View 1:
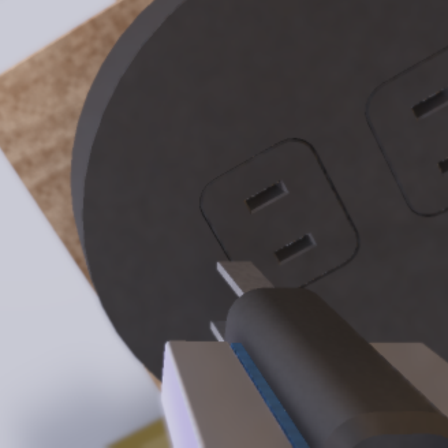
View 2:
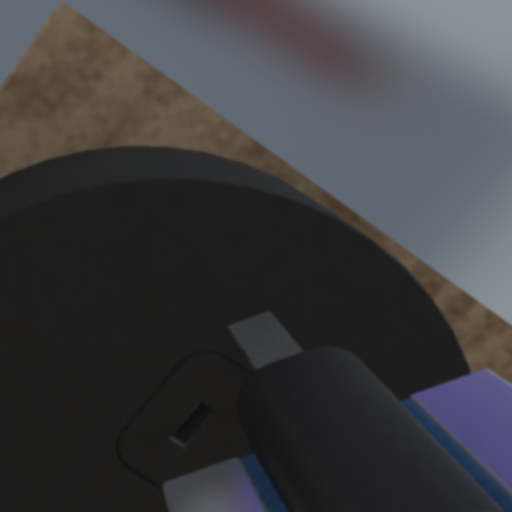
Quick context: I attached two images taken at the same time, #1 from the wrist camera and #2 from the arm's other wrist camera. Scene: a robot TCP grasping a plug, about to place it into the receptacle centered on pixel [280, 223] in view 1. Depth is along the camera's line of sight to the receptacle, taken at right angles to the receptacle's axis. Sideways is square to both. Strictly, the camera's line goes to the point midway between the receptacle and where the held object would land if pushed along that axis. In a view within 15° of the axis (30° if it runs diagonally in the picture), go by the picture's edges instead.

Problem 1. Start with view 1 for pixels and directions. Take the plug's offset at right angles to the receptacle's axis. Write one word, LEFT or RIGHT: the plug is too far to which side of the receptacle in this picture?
LEFT
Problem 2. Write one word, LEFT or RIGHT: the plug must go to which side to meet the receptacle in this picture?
RIGHT
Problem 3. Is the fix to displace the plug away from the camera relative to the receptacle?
No
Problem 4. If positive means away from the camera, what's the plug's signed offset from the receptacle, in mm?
+3.4 mm
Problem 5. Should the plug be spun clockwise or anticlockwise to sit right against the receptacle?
anticlockwise
